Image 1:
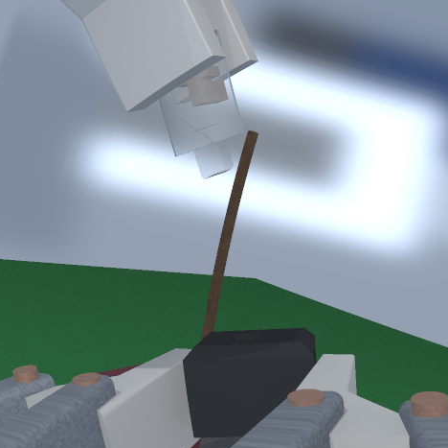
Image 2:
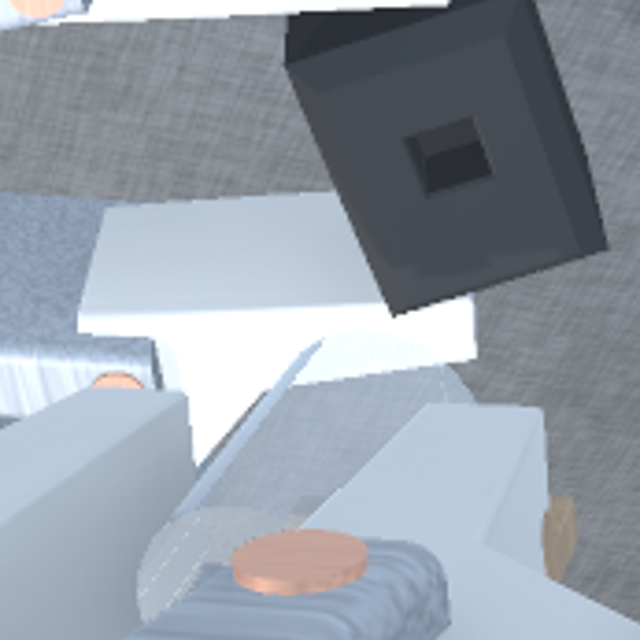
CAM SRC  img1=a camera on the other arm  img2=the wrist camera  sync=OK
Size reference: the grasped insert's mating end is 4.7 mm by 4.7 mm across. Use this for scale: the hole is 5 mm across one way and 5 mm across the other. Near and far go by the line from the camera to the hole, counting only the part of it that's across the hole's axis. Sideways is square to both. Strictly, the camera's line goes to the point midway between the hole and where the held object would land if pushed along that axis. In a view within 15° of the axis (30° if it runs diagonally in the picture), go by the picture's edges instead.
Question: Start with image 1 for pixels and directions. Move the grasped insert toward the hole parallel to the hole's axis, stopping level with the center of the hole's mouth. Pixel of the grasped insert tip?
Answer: (225, 340)
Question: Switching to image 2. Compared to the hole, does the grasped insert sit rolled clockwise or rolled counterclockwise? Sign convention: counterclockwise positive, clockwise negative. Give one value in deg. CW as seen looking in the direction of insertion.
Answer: -11.6
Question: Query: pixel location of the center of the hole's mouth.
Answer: (449, 157)
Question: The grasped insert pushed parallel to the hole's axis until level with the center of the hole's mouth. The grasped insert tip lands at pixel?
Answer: (392, 134)
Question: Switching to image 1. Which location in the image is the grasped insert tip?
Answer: (218, 173)
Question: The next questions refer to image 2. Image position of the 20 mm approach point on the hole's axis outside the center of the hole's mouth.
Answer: (468, 323)
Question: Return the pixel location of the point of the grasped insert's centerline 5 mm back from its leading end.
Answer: (383, 434)
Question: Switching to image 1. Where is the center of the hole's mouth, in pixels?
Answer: (244, 336)
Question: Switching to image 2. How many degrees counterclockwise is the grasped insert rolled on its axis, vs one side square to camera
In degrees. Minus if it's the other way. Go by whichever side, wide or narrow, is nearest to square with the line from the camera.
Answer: 35.9
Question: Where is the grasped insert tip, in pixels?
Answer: (409, 393)
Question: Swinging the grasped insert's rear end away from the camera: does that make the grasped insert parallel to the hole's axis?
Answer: Yes
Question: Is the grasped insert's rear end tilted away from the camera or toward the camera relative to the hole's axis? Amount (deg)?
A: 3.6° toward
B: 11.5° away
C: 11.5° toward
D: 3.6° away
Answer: C
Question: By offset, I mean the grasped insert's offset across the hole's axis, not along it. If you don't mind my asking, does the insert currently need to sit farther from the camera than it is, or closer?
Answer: farther
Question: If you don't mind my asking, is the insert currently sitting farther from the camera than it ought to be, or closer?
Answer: closer
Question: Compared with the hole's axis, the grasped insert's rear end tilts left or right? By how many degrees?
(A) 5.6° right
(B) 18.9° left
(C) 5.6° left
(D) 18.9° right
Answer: B
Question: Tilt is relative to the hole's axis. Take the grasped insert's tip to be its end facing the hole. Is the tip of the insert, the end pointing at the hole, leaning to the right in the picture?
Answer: Yes
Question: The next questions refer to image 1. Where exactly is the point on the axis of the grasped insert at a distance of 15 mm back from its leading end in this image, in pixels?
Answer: (195, 92)
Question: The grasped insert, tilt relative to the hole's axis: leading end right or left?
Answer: Right
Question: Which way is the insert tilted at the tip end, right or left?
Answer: Right
